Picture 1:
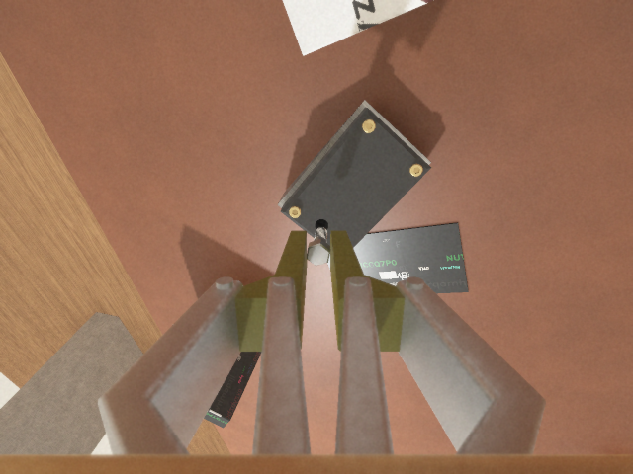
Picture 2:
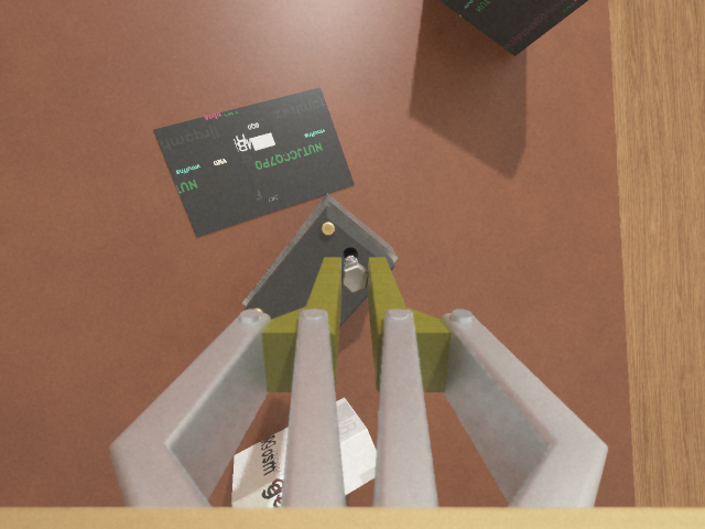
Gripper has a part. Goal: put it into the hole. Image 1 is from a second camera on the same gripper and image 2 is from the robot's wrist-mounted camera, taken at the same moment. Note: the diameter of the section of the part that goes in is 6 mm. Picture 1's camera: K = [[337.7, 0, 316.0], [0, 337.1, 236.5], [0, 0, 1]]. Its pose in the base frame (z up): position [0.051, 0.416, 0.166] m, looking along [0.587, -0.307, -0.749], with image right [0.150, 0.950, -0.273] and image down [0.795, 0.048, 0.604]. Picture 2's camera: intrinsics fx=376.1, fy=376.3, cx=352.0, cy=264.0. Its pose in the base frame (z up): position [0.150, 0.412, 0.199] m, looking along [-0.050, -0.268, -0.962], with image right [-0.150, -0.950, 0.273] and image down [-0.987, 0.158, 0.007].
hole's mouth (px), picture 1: (321, 225)
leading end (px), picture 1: (321, 232)
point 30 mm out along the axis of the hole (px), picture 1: (320, 249)
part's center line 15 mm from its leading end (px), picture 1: (319, 246)
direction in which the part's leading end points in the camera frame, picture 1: [0.08, -0.40, 0.91]
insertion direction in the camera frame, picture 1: [0.04, -0.37, 0.93]
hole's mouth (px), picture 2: (350, 254)
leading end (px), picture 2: (350, 262)
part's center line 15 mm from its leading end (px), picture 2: (353, 272)
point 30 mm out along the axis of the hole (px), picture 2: (353, 276)
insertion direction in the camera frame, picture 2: [-0.04, -0.30, 0.95]
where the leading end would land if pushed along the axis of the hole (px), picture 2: (350, 255)
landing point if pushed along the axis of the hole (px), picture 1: (322, 224)
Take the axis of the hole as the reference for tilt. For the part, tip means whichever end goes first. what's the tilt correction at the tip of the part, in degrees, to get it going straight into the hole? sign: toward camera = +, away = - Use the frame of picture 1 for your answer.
-2.2°
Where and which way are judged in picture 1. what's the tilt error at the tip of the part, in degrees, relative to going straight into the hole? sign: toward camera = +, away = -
+2.2°
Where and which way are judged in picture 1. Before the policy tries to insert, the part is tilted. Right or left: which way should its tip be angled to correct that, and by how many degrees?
Left, 2.1 degrees
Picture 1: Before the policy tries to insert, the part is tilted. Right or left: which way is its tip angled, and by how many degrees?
Right, 2.1 degrees
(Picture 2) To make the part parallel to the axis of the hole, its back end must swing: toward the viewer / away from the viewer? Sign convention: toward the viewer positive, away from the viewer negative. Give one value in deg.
-1.9
